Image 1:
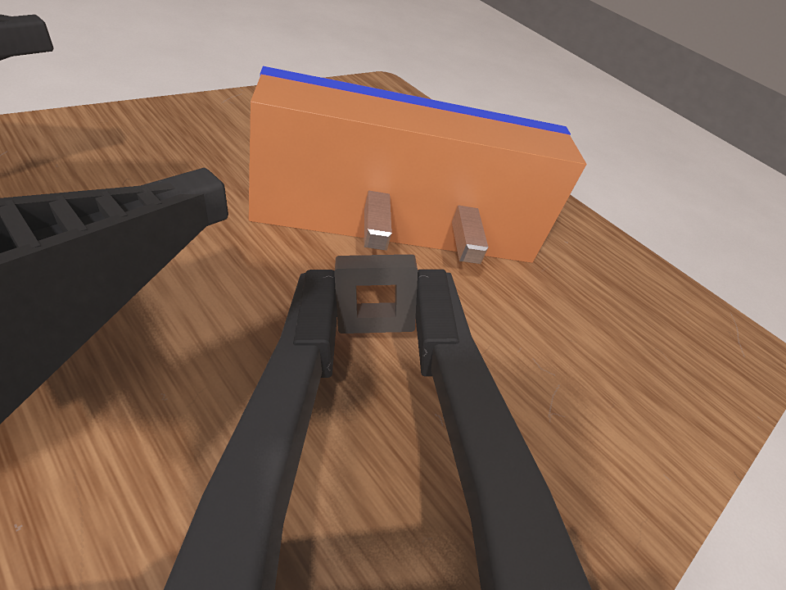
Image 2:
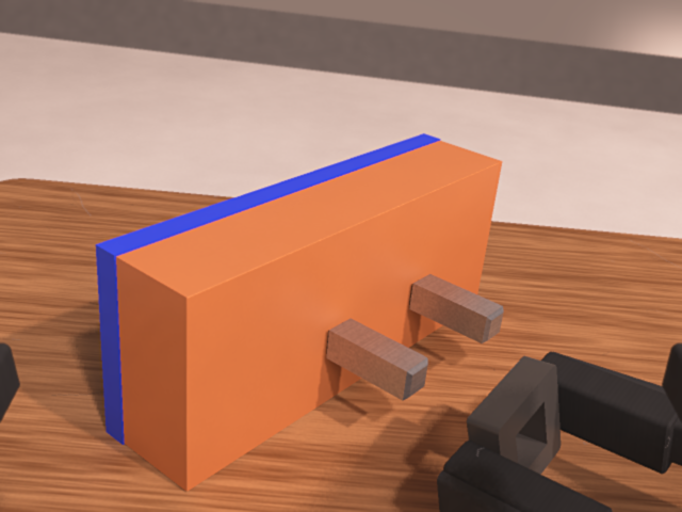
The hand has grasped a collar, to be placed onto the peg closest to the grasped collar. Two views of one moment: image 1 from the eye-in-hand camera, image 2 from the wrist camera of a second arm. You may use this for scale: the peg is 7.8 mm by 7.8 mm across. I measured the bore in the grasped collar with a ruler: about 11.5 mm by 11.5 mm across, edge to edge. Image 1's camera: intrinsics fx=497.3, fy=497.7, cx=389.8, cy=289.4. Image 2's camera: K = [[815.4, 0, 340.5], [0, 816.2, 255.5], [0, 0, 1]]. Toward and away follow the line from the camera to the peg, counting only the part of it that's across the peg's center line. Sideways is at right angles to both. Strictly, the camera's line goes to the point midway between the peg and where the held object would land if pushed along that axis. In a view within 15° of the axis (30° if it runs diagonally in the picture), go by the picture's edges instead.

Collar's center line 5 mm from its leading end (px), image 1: (376, 297)
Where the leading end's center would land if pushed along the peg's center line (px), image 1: (375, 242)
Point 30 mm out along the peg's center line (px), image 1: (378, 309)
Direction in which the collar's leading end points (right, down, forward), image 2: [-0.75, -0.20, 0.63]
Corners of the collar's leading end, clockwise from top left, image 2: (524, 353), (531, 436), (476, 504), (464, 418)

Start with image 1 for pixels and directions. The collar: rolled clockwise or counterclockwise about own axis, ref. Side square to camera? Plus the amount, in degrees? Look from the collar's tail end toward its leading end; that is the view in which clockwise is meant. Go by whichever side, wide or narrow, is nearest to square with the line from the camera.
Clockwise, 2°
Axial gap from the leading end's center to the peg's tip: 21.3 mm
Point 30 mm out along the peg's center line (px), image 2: (540, 446)
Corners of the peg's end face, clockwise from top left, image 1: (370, 233), (388, 236), (384, 250), (367, 247)
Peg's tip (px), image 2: (418, 381)
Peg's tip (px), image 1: (377, 242)
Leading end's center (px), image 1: (375, 287)

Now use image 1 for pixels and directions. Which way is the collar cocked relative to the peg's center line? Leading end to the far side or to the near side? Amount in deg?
Far side, 10°

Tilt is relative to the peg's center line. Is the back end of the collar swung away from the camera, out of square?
No

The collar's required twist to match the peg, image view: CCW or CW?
CW

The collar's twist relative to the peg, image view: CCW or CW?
CCW
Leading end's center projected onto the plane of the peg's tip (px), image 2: (416, 383)
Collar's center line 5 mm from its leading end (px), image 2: (522, 436)

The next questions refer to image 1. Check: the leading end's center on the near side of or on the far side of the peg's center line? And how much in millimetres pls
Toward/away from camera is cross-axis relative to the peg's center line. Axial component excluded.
0.0 mm
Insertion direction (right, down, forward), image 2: [-0.76, -0.35, 0.54]
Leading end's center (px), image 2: (500, 428)

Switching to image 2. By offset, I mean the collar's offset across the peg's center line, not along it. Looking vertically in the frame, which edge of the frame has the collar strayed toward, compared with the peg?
The bottom edge

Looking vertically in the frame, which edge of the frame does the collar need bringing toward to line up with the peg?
The top edge

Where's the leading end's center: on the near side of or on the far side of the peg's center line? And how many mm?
Near side, 0.5 mm
